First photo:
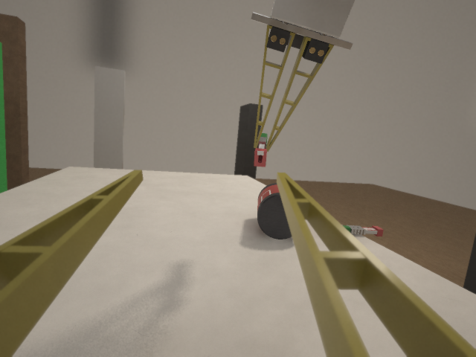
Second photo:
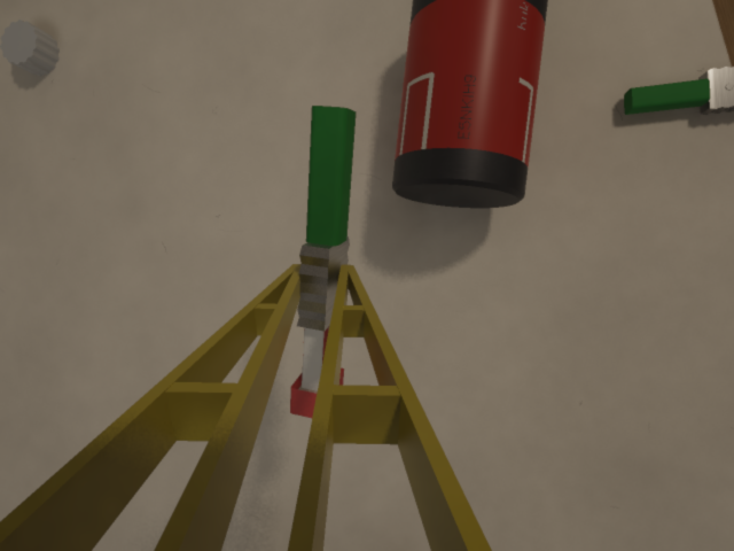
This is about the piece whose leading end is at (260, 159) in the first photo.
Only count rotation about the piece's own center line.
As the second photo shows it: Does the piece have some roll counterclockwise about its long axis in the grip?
No

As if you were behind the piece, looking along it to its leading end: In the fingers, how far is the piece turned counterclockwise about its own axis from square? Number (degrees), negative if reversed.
-13

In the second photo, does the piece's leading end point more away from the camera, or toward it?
Away
